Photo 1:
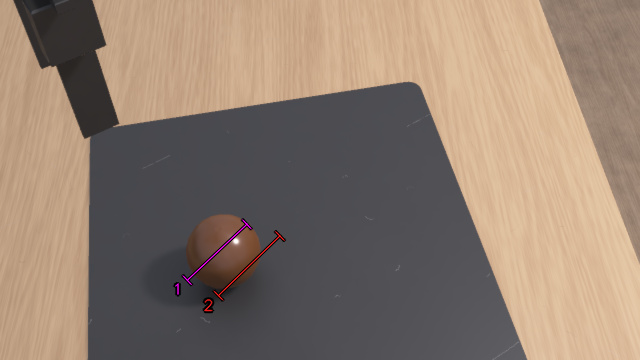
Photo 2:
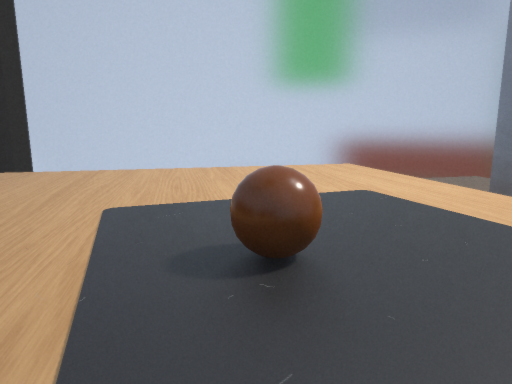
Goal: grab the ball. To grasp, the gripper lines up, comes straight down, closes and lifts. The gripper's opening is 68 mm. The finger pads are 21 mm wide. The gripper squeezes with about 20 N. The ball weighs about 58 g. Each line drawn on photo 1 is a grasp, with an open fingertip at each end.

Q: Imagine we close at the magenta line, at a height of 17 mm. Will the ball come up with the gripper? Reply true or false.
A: true
